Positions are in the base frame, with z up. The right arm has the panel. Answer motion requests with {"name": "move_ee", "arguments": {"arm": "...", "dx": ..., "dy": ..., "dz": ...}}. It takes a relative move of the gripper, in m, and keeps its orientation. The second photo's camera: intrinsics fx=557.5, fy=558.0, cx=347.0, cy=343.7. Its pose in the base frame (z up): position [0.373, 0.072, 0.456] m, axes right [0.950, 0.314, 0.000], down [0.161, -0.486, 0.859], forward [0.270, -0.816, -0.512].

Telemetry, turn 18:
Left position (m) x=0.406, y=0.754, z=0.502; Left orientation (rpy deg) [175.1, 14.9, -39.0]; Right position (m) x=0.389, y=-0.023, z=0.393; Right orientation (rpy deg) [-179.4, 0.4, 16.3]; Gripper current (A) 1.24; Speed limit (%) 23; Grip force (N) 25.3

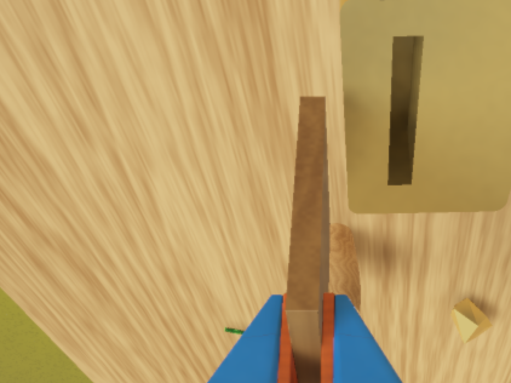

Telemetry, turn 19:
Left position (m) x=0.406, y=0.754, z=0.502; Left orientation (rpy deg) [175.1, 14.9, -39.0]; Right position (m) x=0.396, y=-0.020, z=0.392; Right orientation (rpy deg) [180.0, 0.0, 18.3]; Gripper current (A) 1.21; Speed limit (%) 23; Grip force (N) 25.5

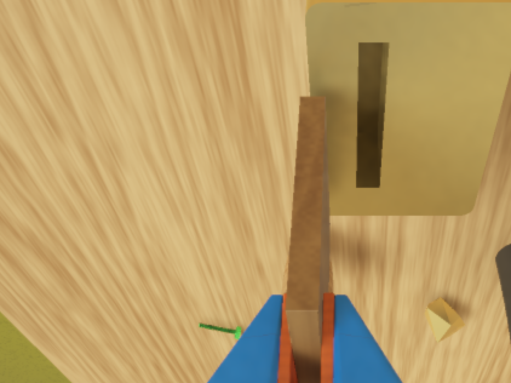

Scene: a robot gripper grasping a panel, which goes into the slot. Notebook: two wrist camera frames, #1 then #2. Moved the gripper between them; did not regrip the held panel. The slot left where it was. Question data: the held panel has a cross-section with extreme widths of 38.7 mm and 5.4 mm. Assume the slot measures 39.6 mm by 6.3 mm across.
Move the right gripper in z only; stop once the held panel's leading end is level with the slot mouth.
{"name": "move_ee", "arguments": {"arm": "right", "dx": 0.000, "dy": 0.000, "dz": -0.005}}
